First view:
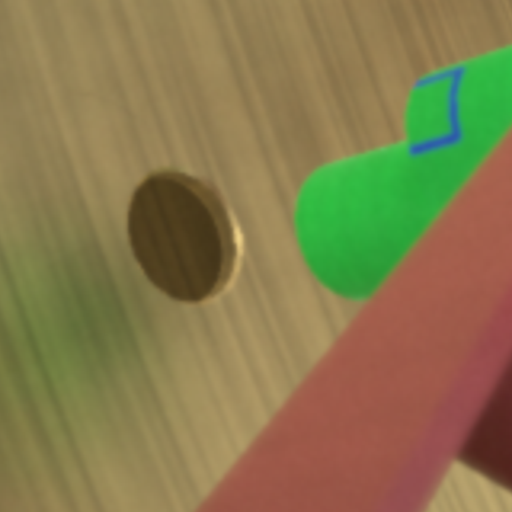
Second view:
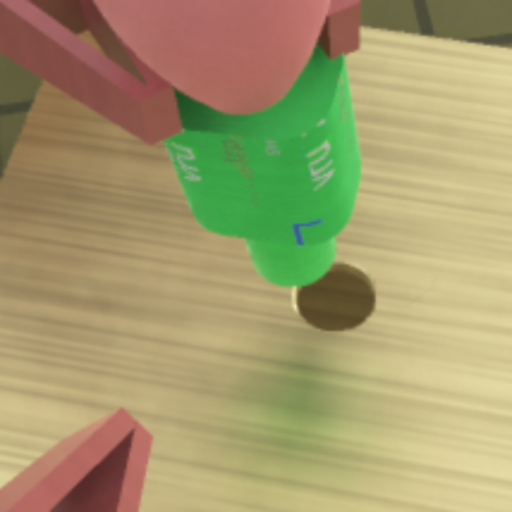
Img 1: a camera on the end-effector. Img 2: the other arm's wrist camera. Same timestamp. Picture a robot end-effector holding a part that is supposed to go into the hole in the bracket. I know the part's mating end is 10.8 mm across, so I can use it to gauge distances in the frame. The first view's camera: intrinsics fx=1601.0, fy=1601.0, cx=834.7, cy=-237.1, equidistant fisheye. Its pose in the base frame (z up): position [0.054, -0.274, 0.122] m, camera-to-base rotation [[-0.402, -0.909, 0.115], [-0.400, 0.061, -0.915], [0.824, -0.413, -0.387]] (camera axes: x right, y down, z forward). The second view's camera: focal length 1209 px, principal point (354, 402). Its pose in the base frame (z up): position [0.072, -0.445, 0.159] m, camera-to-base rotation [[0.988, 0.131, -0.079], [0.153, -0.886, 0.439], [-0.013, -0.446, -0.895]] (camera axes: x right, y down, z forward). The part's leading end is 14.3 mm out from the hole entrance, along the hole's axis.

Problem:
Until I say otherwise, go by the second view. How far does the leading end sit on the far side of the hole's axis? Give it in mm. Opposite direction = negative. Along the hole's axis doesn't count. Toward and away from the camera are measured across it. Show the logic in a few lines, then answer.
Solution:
The second view: leading end at (294, 251), hole at (335, 295)
The first view: leading end at (342, 232), hole at (185, 235)
Let g be the gap along the axis, d the offset away from the second view's camera, and s the offset to the right in the second view
s ≈ -4.9 mm
In the second view it looks 5.7 mm out along the axis: 0.52 g + 0.85 d + 0.02 s = 5.7
In the first view it looks 11.4 mm out along the axis: 0.63 g - 0.76 d - 0.18 s = 11.4
Solving: g = 14.3 mm, d = -2.0 mm
Answer: -2.0
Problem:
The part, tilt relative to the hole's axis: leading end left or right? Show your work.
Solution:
Leading end at (294, 251)
30 mm back along its center line: (253, 102)
If it were straight, that would be at (277, 90)
The difference has a component of 25.1 px left
At about 9.71 px/mm, that's 25.1 / 9.71 = 2.6 mm
Its back end leans asin(2.6 / 30) = 5° that way, so its leading end points right
Answer: Right
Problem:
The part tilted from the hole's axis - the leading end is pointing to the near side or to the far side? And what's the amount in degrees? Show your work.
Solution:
If it were straight, the part would be seen about 34° from end-on
It's seen about 32° from end-on
Its back end leans 34 - 32 = 2° to the near side, so its leading end points to the far side
Answer: Far side, 2°
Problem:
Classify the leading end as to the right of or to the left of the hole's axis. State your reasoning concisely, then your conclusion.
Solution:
Leading end at (294, 251), hole at (335, 295)
Gap along the axis ≈ 14.3 mm
Pushed straight in, it lands at (300, 310)
Its miss has a component of 35.9 px left
Scale that way ≈ 7.33 px/mm
Offset = 35.9 / 7.33 = 4.9 mm
Answer: Left
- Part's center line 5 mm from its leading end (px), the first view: (389, 220)
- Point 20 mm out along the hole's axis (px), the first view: (342, 172)
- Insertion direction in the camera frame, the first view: [-0.82, 0.41, 0.39]
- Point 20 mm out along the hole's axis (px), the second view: (330, 209)
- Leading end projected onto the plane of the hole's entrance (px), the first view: (232, 273)
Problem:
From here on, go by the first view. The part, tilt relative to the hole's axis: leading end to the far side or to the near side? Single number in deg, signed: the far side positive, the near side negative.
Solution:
-4
